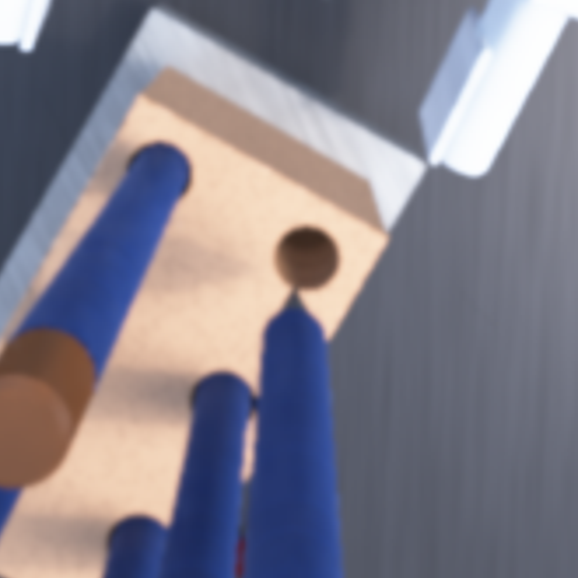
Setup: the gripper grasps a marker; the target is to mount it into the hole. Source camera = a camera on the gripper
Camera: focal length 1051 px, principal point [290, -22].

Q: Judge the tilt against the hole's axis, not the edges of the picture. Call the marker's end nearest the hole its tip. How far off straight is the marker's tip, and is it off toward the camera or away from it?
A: 2°, toward the camera

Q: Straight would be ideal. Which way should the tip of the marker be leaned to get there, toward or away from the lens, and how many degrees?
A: Away from the lens, 2°

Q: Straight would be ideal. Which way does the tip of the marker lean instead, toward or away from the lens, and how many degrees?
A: Toward the lens, 2°

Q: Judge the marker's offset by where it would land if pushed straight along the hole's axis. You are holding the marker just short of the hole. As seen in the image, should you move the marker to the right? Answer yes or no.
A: Yes

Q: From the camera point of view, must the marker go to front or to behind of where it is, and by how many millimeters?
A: To front, 3.3 mm
